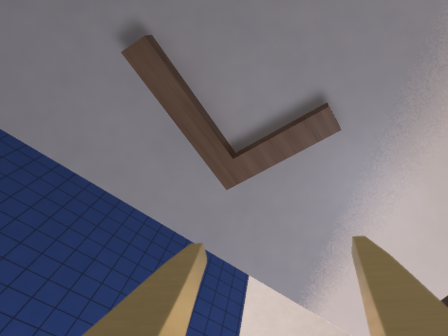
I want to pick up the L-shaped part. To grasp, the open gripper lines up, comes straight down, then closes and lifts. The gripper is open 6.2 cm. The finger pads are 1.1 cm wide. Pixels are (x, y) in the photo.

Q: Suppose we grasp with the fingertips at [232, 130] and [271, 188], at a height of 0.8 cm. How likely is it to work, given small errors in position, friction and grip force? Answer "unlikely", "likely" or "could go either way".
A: likely
